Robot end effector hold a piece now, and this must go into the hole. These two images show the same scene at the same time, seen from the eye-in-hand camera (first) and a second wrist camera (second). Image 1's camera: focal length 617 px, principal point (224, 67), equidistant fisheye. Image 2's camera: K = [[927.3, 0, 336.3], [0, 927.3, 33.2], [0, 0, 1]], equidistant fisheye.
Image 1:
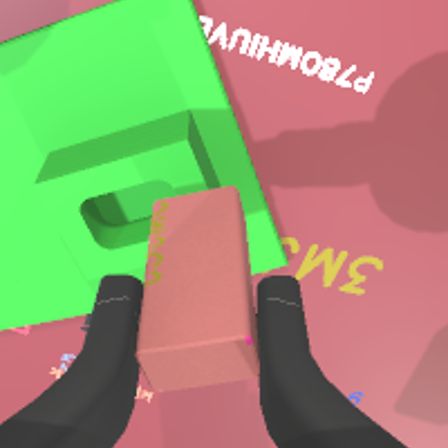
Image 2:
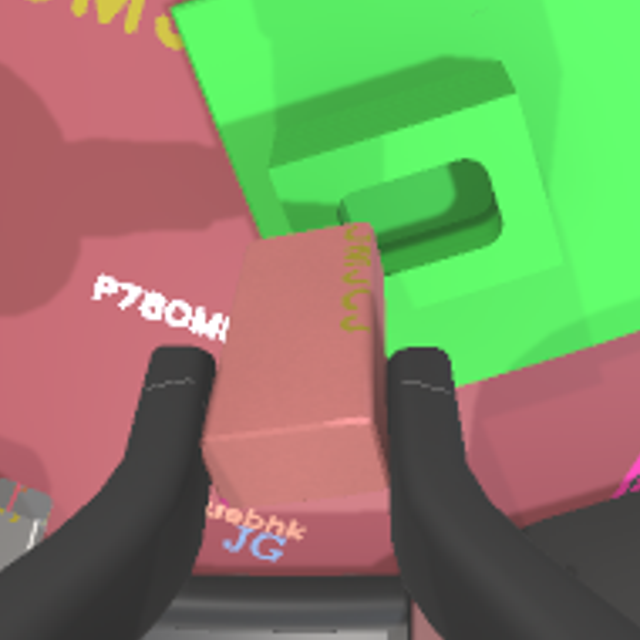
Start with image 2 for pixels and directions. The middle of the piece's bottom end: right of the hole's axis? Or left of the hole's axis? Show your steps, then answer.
Tip at (315, 262), hole at (420, 220)
Gap along the axis ≈ 4.4 mm
Pushed straight in, it lands at (316, 246)
Its miss has a component of 105.2 px left
Scale that way ≈ 7.28 px/mm
Offset = 105.2 / 7.28 = 14.5 mm
Answer: Left

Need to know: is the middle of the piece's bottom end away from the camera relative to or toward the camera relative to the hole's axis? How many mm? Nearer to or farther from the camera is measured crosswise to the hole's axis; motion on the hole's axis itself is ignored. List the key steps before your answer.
Image 2: tip at (315, 262), hole at (420, 220)
Image 1: tip at (199, 212), hole at (133, 216)
Let g be the gap along the axis, d the offset away from image 2's camera, and s the offset to the right in image 2
s ≈ -14.5 mm
In image 2 it looks 3.6 mm out along the axis: 0.46 g + 0.88 d + 0.11 s = 3.6
In image 1 it looks -3.4 mm out along the axis: 0.58 g - 0.78 d + 0.22 s = -3.4
Solving: g = 4.4 mm, d = 3.6 mm
Answer: Away, 3.6 mm

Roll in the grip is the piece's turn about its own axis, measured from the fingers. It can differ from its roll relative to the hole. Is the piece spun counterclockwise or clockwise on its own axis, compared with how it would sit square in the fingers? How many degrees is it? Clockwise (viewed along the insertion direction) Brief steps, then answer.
Across its tip, its midline runs from (256, 271) to (375, 251)
Square in the fingers, that would run from (254, 260) to (376, 262)
So it's rolled about 12° counterclockwise
Answer: Counterclockwise, 12°

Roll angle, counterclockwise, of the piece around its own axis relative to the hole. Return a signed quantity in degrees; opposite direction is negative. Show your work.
Across its tip, its midline runs from (256, 271) to (375, 251)
Matched to the hole, that would run from (258, 277) to (373, 245)
So it's rolled about 6° clockwise
Answer: -6
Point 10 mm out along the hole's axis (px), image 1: (127, 244)
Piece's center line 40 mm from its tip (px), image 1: (199, 361)
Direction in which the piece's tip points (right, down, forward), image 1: [-0.03, -0.36, 0.93]
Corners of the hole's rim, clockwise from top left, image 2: (330, 198), (482, 152), (508, 239), (362, 283)
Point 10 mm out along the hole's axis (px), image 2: (426, 255)
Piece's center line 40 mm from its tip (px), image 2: (295, 461)
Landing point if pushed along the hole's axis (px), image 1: (200, 200)
